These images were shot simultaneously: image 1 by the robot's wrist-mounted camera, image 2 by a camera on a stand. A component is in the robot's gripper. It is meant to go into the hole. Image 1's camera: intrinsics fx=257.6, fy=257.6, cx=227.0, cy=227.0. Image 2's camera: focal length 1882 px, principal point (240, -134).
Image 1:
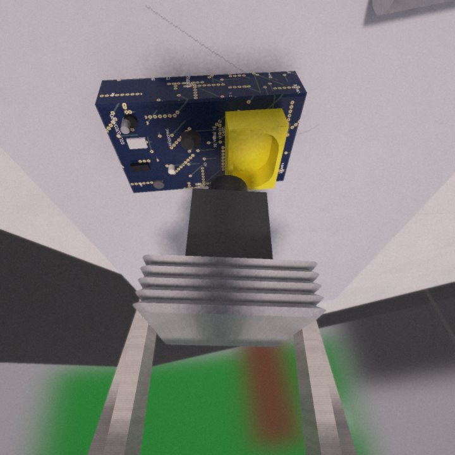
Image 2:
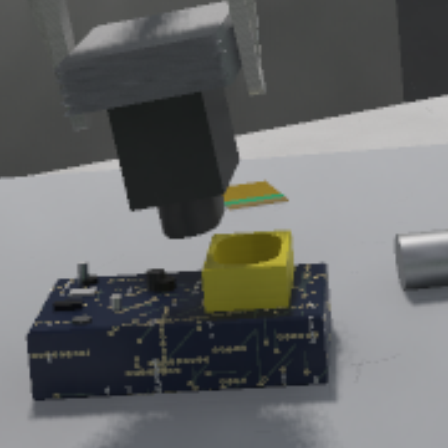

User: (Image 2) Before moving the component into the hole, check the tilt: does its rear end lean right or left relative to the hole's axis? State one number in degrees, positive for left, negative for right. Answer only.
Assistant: 7.6

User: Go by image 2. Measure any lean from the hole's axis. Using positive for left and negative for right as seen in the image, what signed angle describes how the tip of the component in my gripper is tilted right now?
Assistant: -7.6°

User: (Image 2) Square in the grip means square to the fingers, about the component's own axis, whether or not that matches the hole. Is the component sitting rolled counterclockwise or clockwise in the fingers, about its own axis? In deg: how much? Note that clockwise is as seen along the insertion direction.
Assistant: 3.3° clockwise

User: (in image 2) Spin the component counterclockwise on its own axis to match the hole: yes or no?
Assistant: Yes

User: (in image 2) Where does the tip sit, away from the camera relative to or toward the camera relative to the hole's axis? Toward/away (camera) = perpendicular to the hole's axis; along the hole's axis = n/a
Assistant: Toward

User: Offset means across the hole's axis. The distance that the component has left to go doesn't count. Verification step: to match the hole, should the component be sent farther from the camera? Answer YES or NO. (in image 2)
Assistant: YES

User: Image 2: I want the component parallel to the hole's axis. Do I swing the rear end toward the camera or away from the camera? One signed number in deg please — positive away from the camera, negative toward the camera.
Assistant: 0.7
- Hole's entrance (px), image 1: (254, 163)
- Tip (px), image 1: (227, 196)
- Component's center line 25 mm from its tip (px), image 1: (226, 242)
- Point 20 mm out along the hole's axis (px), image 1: (263, 195)
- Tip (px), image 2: (195, 222)
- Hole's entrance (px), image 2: (247, 249)
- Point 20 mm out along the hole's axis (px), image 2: (242, 185)
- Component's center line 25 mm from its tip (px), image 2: (177, 144)
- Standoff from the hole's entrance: 11.7 mm
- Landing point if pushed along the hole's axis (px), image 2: (198, 260)
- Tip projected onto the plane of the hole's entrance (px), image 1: (224, 178)

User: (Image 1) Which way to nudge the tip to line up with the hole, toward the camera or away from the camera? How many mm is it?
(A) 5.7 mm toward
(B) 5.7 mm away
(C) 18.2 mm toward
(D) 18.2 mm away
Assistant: A

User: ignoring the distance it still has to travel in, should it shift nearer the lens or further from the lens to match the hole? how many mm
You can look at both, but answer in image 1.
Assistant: nearer the lens, 5.7 mm
